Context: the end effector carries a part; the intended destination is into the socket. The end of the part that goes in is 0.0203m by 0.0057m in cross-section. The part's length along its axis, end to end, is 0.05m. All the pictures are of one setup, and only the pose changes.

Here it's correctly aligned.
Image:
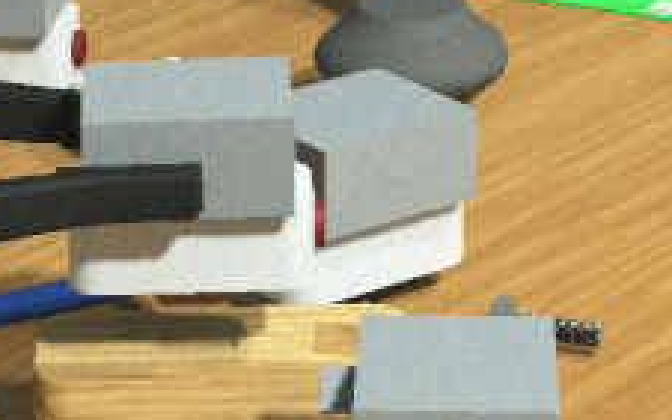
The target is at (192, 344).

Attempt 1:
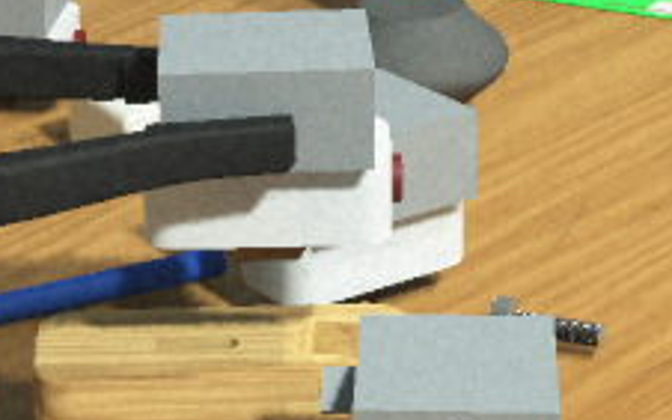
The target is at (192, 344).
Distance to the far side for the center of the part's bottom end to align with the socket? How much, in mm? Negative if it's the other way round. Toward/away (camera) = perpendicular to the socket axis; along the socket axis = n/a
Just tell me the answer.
0.9
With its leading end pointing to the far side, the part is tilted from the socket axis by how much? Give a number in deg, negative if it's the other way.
0
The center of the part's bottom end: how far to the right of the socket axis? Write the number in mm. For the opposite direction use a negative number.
16.9
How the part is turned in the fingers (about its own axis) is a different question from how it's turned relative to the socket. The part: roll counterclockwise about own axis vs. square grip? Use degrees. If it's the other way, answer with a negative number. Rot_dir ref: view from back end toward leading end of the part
-8
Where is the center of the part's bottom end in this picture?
(266, 257)
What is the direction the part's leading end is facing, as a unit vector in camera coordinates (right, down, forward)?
[0.05, 0.90, 0.42]
